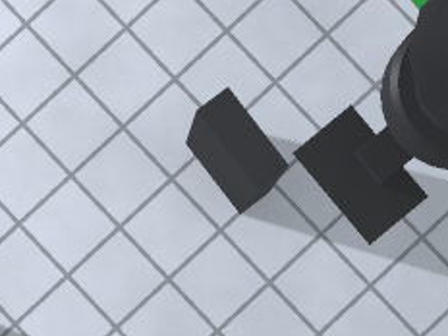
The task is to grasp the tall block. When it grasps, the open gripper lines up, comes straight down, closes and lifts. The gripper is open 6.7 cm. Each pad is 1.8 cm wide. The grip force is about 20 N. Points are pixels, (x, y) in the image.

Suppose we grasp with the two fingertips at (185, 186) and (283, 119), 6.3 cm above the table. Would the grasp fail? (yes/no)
no
